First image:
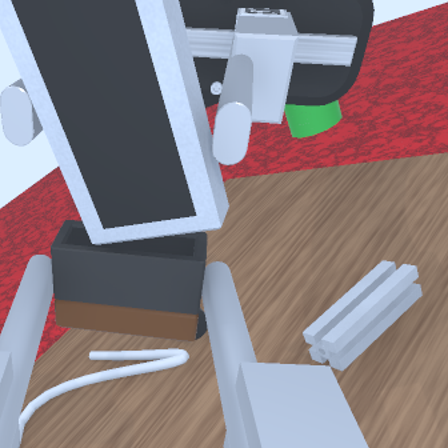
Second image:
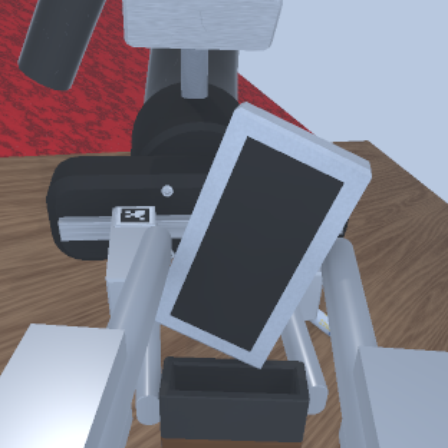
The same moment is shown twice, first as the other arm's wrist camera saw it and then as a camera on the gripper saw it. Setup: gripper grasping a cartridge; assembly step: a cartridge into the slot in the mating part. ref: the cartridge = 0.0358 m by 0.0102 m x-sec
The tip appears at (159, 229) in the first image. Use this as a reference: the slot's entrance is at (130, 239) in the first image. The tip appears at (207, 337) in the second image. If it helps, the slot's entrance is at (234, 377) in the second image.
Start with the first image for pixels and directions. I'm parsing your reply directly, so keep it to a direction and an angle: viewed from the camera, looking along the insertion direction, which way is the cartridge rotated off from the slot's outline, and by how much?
clockwise 11°
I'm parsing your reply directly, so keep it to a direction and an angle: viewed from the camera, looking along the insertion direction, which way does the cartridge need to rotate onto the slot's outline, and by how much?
counterclockwise 11°
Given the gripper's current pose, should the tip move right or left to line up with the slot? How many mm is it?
7.7 mm left
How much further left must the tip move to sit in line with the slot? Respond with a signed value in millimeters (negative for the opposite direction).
7.7
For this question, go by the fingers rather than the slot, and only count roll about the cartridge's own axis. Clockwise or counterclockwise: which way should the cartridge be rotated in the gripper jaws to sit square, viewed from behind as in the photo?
Counterclockwise
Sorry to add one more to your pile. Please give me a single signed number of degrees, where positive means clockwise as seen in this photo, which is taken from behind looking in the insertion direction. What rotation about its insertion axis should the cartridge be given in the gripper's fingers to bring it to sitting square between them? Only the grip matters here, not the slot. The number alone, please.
-8
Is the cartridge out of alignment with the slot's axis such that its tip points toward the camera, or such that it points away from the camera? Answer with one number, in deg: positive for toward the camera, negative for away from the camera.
0
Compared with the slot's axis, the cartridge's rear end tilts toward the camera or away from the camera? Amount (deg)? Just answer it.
0°
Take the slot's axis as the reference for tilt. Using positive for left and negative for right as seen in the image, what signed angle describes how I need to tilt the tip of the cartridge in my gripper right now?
20°
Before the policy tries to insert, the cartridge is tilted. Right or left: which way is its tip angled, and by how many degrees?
Right, 20 degrees
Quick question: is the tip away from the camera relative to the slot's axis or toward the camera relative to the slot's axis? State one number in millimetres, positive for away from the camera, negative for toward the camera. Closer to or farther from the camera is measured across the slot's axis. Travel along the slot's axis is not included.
-9.1
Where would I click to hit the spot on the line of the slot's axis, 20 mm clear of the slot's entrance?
(133, 172)
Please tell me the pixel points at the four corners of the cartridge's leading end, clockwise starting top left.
(108, 229), (225, 212), (218, 229), (98, 244)
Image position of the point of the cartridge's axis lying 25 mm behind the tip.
(128, 138)
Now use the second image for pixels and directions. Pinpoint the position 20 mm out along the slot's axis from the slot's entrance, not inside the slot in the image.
(237, 324)
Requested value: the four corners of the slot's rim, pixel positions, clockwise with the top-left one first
(174, 363), (294, 367), (297, 392), (171, 388)
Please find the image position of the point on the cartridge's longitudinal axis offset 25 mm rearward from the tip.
(240, 270)
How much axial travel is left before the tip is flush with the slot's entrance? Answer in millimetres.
8.4 mm
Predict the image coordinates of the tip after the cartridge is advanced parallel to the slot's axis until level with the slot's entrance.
(207, 358)
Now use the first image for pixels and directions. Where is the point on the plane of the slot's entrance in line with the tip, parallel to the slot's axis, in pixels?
(157, 256)
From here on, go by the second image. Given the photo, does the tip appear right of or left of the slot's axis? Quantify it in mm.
8.6 mm left
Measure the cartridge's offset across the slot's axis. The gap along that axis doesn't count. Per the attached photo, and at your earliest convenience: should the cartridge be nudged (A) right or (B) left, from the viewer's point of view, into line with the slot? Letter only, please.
A
